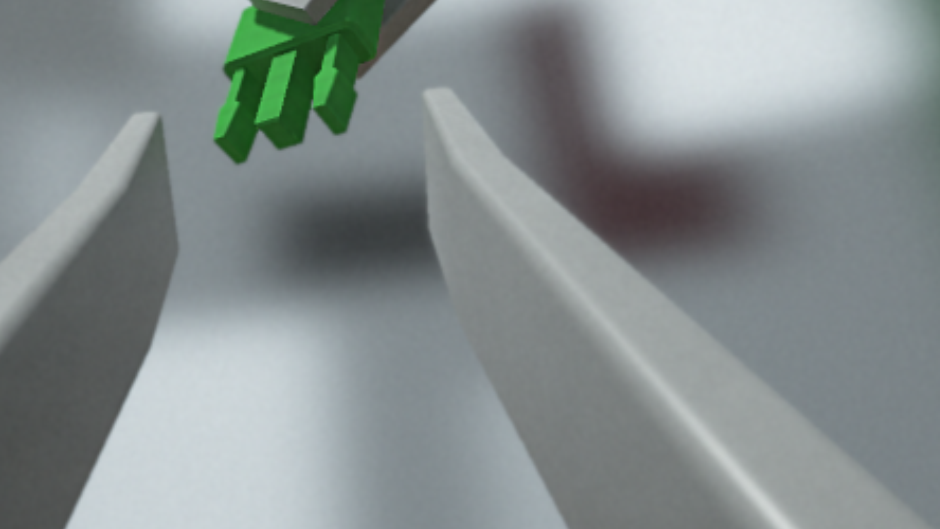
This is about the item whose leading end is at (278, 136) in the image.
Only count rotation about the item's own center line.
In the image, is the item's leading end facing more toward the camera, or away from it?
toward
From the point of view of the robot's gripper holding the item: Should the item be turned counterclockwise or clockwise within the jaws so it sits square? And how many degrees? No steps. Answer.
1° clockwise
